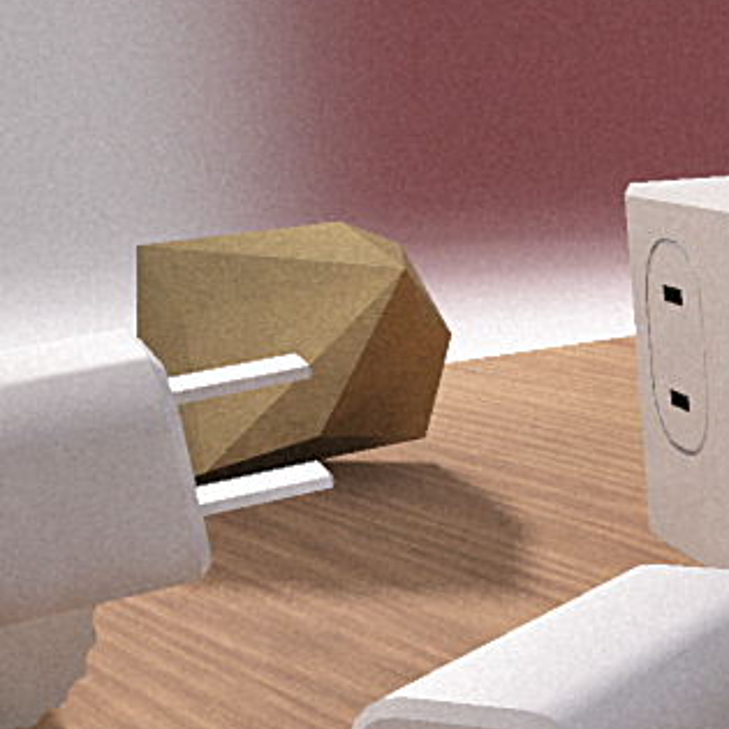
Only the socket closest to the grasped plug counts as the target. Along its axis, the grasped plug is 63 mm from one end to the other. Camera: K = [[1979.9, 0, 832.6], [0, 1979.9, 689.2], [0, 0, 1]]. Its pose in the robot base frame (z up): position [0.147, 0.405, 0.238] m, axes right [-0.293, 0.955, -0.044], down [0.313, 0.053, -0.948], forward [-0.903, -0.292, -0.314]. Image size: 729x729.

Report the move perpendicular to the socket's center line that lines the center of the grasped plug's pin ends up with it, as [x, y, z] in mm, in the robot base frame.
[-0.6, -0.6, 3.6]

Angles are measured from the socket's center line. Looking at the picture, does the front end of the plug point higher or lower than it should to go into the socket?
higher

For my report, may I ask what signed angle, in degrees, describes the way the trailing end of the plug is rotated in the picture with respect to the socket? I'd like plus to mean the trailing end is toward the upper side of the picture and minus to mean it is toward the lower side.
-5°

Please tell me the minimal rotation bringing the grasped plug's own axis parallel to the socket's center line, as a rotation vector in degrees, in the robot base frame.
[-4, -3, -3]

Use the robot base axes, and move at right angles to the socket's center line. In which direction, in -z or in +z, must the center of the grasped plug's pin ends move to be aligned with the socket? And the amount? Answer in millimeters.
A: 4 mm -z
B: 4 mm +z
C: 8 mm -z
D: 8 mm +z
B

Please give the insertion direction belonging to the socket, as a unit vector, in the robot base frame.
[-0.65, 0.76, 0.00]

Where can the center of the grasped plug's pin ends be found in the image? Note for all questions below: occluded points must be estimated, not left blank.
(316, 420)

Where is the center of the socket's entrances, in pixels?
(676, 348)

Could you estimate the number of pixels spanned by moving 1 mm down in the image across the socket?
8.4

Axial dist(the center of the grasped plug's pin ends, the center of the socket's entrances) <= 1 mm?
no

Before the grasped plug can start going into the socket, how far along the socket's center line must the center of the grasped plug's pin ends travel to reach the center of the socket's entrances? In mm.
44 mm

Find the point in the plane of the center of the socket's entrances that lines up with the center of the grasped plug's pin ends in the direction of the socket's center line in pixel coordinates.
(680, 379)
